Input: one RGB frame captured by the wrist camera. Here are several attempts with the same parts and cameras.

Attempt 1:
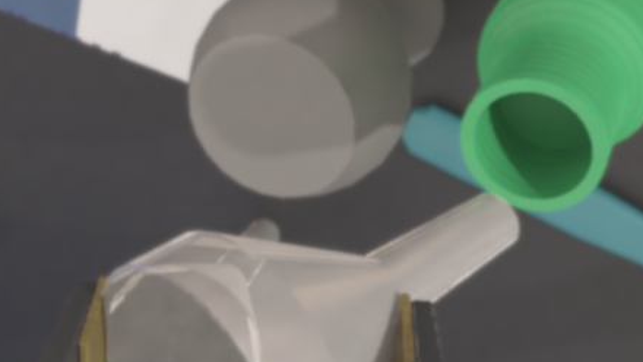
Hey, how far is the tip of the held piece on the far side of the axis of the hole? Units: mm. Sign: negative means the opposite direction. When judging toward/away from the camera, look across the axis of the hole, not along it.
7.9
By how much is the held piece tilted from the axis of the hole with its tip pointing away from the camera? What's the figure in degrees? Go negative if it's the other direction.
-11.1

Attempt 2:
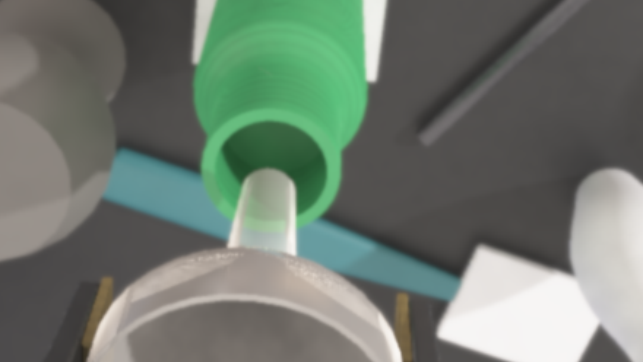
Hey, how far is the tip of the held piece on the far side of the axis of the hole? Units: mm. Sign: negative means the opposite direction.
0.0
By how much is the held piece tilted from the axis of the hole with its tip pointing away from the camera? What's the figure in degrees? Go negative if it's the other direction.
0.0

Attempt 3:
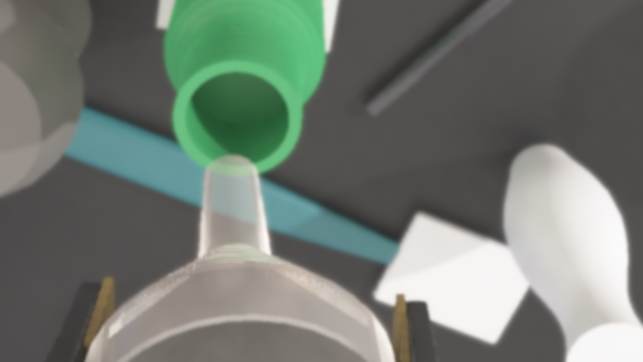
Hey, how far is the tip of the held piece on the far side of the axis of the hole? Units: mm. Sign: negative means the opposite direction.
-2.3
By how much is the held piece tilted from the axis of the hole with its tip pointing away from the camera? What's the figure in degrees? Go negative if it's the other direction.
-3.7

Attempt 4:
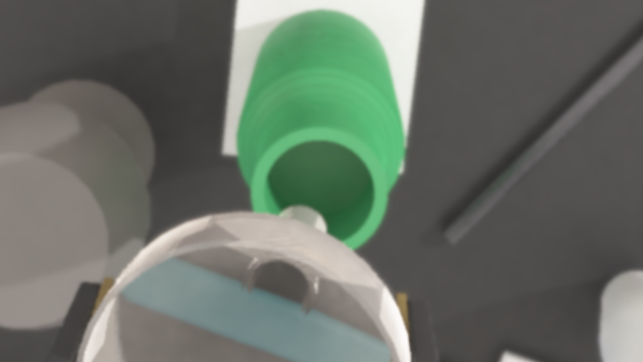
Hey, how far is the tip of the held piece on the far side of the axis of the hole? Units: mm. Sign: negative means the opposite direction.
3.5

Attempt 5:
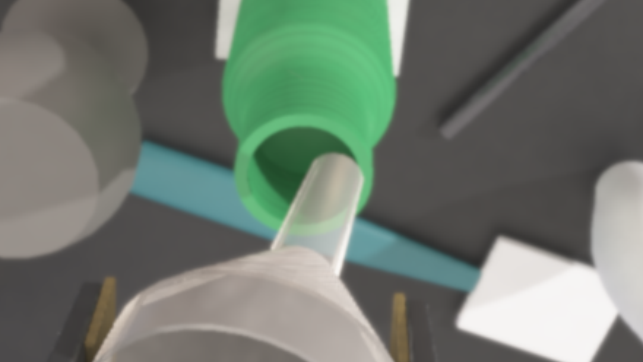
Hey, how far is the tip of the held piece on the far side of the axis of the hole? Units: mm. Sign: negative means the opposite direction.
-5.4
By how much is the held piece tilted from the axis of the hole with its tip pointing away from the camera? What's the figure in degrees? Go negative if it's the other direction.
-5.7

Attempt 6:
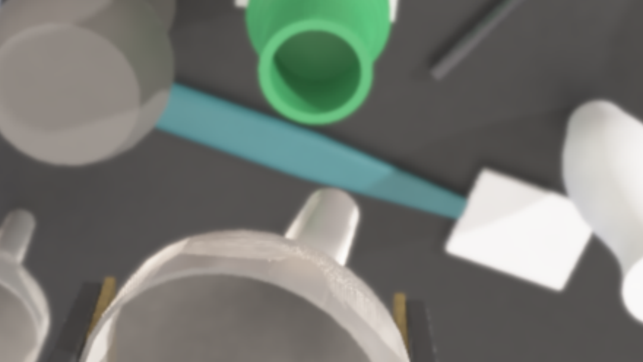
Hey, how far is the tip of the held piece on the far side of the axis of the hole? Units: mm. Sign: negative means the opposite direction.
0.1
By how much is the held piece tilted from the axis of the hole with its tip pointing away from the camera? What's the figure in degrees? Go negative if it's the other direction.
4.8

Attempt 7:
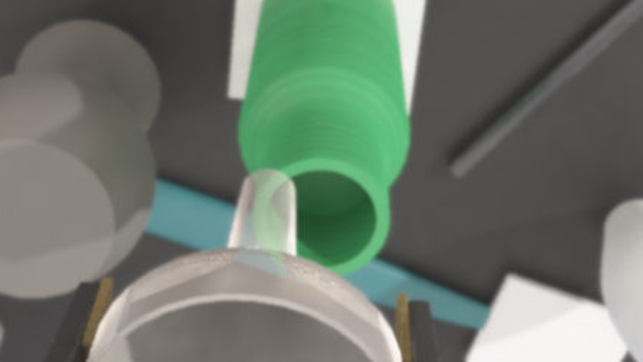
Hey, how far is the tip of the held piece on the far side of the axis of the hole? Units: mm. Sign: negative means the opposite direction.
-8.9
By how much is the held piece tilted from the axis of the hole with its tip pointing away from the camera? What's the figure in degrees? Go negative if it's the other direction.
0.0

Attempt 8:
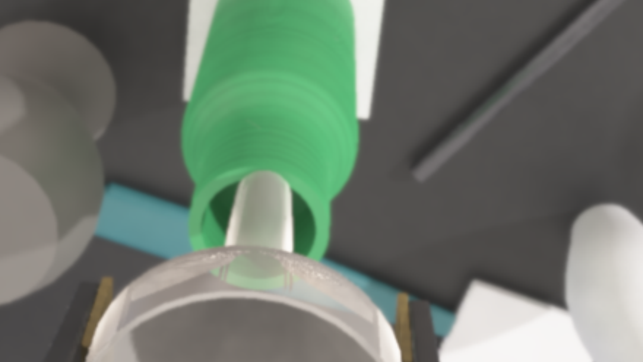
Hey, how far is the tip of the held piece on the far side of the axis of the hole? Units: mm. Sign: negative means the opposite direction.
-7.0
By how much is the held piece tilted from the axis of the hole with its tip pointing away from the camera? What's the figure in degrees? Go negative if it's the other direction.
0.8
